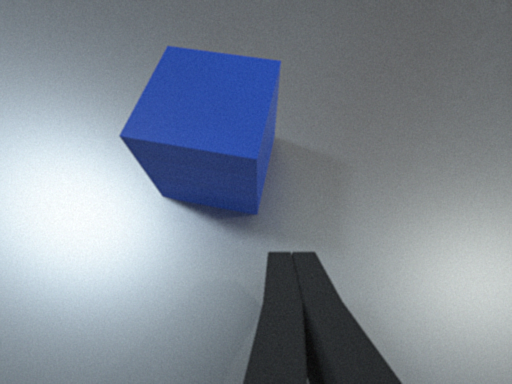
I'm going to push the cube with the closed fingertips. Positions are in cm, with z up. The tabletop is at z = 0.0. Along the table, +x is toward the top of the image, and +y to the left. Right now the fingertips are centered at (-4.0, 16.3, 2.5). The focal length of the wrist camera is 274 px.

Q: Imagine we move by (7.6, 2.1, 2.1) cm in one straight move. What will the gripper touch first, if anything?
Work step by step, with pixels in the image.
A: Path of the gripper's tip: (290, 275) to (231, 60)
Height above the table: 2.5 cm to 4.6 cm
After 2.8 cm, a finger hits the cube at (257, 170).
Answer: The cube
